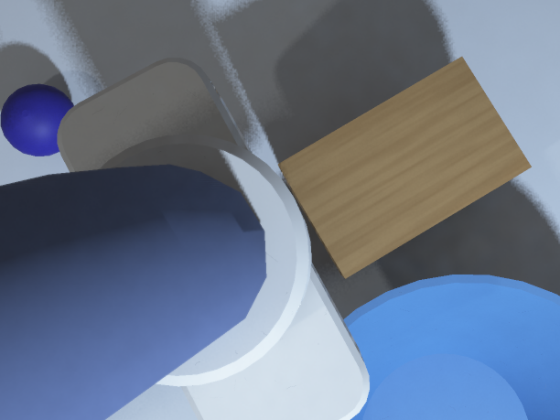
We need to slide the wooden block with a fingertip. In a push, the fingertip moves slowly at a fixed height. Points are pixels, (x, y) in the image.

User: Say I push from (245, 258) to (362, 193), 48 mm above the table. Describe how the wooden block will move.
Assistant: It slides along with almost no turn.
